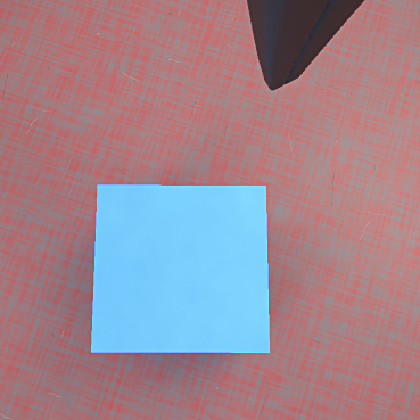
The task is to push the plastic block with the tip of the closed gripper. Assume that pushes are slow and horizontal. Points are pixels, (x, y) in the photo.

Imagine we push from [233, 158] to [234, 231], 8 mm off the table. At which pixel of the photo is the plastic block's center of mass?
[183, 272]

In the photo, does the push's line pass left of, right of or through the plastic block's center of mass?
Right of it

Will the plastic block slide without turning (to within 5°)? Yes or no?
No
